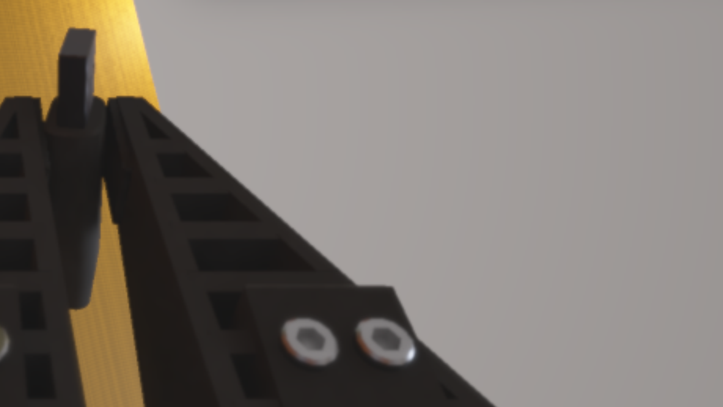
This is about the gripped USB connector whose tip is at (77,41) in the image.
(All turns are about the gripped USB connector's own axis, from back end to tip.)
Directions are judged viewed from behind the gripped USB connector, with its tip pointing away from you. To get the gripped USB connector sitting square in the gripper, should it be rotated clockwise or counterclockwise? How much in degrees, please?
clockwise, 15°
